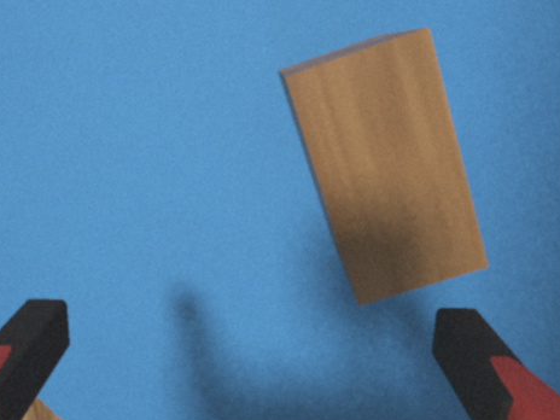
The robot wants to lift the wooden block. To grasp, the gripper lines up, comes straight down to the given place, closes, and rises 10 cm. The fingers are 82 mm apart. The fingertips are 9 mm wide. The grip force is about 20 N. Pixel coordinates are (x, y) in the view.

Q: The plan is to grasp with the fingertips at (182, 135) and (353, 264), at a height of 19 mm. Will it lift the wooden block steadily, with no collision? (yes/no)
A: no
